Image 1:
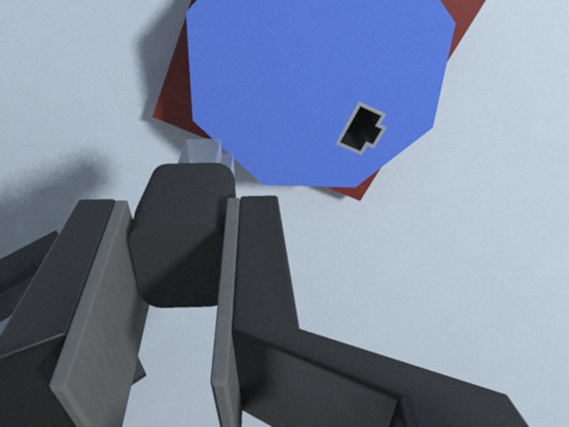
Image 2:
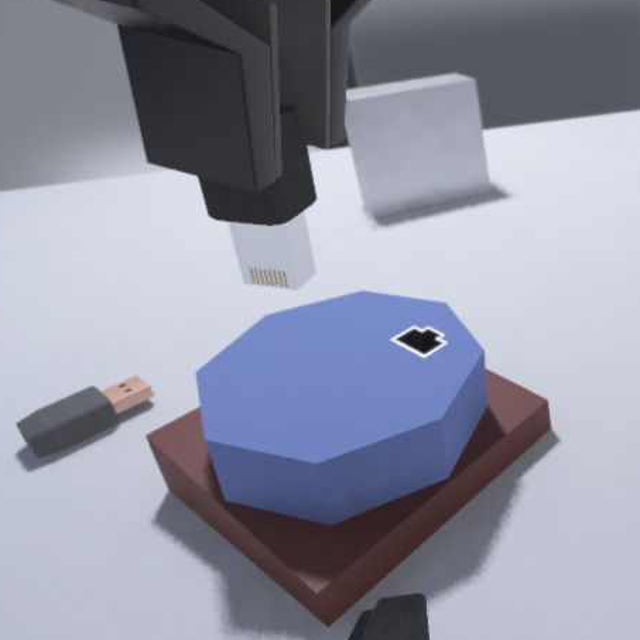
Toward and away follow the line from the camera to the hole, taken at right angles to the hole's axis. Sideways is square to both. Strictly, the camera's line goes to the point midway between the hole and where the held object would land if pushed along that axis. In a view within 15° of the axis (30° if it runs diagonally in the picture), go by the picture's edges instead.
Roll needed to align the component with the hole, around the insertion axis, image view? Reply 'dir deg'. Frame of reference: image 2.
cw 25

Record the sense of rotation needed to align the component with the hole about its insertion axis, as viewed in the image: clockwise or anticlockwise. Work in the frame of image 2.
clockwise

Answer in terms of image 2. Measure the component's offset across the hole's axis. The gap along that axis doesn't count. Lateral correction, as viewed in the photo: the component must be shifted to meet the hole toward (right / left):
Right

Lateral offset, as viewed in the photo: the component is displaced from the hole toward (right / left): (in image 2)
Left

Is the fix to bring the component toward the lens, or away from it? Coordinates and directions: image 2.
Away from the lens, 27.6 mm.
